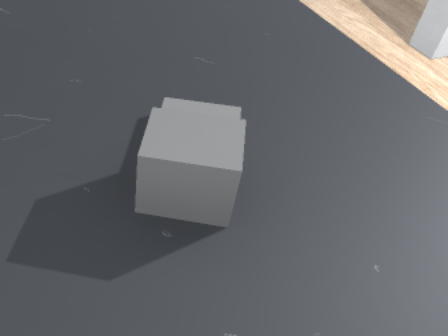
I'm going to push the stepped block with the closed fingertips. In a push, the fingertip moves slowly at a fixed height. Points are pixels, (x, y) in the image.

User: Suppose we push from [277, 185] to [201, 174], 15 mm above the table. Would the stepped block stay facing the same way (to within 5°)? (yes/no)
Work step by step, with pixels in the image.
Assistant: In the image, it goes mostly left.
The center of mass is at [191, 156].
The push's line passes below the center of mass.
Pushing left, below the center of mass, turns it clockwise.
Answer: no
